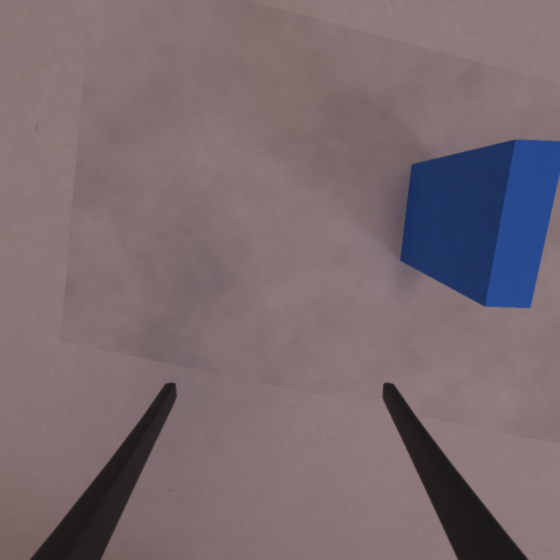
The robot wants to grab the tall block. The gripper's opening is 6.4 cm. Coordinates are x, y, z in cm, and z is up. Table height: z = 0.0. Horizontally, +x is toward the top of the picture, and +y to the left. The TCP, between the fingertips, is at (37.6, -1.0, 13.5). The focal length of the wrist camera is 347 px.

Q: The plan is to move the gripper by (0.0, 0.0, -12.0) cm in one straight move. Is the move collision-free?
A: Yes.

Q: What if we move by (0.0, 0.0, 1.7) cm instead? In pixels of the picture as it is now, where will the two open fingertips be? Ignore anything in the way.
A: (157, 426) and (401, 426)

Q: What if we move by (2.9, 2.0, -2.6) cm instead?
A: (135, 279) and (311, 279)
